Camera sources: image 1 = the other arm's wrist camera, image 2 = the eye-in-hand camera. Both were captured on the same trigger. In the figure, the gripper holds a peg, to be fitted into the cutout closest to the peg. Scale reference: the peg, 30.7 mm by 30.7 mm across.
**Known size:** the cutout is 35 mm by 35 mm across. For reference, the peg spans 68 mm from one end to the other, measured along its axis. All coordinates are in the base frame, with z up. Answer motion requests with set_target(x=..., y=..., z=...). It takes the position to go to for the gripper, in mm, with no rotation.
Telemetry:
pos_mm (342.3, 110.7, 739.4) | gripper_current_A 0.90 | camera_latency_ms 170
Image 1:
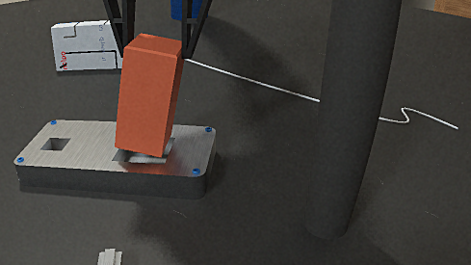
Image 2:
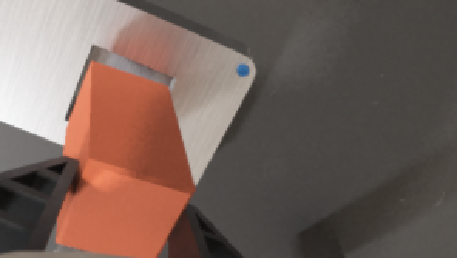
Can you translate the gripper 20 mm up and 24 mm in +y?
set_target(x=342.3, y=134.7, z=759.4)

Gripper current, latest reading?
0.90 A
